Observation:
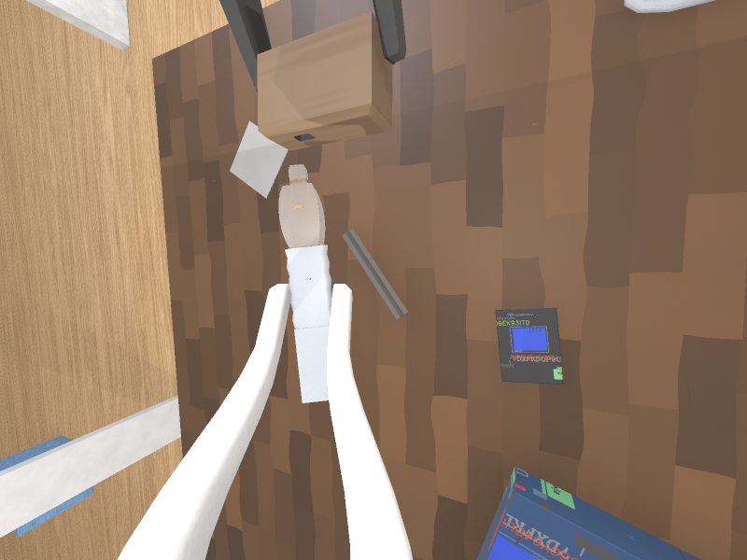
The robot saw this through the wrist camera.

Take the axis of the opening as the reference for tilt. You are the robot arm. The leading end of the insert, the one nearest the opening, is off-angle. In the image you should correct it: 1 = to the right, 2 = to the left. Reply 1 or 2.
1
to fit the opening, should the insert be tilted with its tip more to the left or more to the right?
right
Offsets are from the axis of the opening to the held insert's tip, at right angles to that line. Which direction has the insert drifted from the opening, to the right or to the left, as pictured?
It has drifted to the left.
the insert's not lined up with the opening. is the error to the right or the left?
to the left
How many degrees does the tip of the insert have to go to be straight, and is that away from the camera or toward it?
4°, toward the camera
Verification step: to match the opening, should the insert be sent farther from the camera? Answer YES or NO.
NO
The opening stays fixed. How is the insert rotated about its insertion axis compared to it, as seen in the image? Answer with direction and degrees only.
clockwise 24 degrees
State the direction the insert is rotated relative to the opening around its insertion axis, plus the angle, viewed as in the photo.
clockwise, 24°
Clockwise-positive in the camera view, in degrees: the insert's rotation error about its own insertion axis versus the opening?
24°
